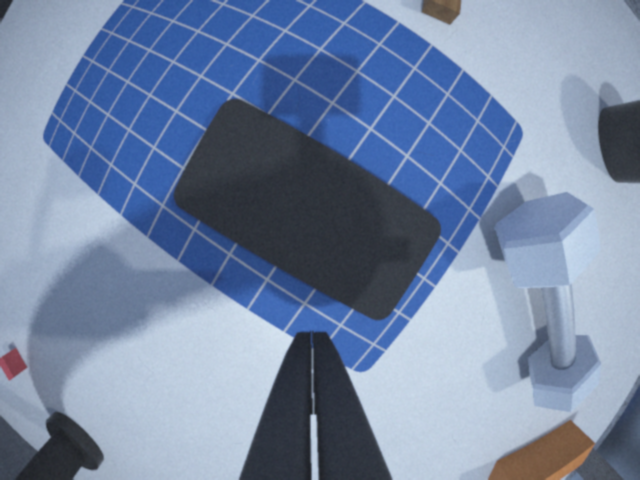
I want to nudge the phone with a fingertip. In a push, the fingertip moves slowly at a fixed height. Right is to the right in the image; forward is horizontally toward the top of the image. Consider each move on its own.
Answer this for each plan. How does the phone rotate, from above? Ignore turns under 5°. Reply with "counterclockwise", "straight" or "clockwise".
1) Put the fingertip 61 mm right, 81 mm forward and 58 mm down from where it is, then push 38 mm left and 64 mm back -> clockwise
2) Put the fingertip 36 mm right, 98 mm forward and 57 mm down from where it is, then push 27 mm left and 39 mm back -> straight
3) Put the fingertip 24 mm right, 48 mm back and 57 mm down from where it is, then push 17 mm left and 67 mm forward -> counterclockwise
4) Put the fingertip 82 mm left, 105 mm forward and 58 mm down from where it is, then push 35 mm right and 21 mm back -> straight
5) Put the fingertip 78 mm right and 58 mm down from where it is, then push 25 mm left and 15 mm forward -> straight
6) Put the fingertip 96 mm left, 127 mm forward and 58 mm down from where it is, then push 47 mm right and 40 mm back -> straight
